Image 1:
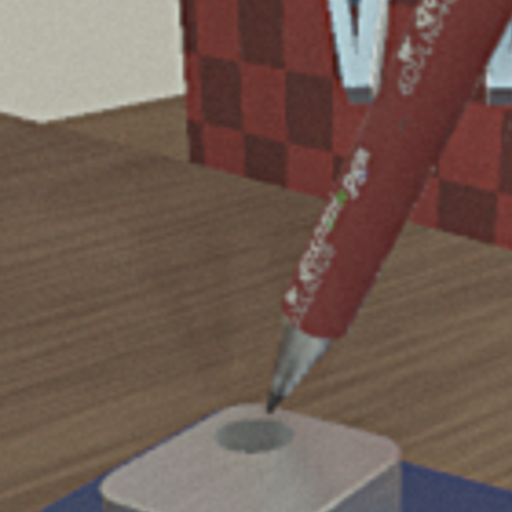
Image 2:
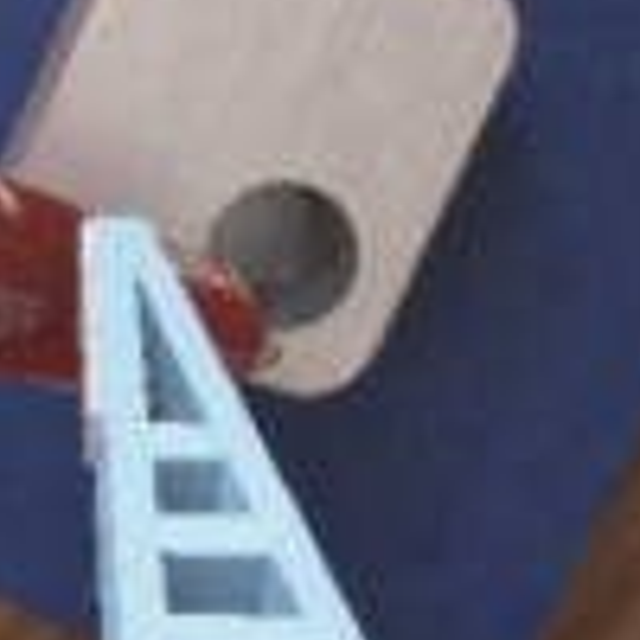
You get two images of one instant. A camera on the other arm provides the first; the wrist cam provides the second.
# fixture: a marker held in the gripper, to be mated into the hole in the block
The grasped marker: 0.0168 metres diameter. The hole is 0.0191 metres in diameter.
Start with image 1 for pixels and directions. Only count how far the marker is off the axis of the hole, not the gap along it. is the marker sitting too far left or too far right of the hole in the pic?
too far right
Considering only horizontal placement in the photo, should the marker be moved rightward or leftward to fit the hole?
It should be moved leftward.
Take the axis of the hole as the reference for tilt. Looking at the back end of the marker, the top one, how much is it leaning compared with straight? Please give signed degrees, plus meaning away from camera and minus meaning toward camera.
-22.6°
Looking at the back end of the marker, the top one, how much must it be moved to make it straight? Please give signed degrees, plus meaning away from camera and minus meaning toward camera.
+22.6°
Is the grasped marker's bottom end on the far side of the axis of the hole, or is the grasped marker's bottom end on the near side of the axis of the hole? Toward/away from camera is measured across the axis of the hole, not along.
Far side
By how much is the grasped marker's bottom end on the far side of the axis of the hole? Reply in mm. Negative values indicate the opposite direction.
11.8
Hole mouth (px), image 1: (254, 435)
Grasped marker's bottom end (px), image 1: (268, 411)
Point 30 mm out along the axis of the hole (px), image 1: (248, 314)
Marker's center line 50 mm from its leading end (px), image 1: (343, 257)
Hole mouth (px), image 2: (281, 256)
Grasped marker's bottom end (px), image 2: (275, 355)
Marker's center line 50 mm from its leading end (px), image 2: (139, 317)
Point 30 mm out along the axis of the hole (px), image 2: (328, 299)
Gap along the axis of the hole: 0.6 mm
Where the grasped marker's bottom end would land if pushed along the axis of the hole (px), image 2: (274, 354)
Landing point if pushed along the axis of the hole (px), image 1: (268, 413)
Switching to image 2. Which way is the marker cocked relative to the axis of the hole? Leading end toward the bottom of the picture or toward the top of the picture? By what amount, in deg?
Down, 14.9°
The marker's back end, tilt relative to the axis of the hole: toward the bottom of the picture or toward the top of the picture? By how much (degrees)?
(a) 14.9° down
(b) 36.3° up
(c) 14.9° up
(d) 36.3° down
c
